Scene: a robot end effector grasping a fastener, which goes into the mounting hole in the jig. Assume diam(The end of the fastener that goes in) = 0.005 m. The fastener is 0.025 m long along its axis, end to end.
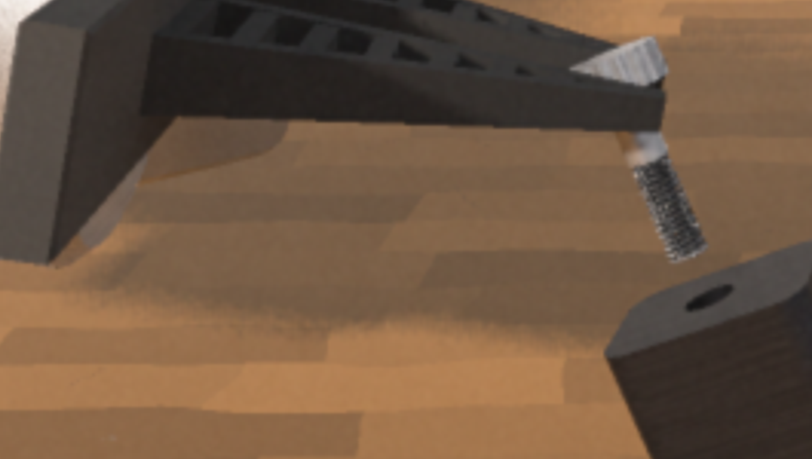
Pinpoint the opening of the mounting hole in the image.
[709, 298]
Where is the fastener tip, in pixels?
[689, 254]
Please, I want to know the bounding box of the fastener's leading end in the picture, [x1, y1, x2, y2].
[670, 245, 709, 264]
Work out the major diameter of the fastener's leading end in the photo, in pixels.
43 px
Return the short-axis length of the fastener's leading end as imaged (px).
7 px
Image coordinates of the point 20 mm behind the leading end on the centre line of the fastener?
[621, 95]
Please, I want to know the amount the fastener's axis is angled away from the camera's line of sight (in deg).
80°
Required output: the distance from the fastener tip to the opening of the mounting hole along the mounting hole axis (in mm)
5.6 mm
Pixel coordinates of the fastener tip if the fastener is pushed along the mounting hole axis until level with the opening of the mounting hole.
[708, 298]
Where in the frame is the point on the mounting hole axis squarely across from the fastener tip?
[690, 254]
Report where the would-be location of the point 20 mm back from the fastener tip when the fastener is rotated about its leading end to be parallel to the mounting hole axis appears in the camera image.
[622, 98]
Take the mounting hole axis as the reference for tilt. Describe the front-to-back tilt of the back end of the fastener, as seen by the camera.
Leaning away from the camera
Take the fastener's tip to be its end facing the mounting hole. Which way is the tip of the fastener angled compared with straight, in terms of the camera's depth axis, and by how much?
Toward the camera, 6°
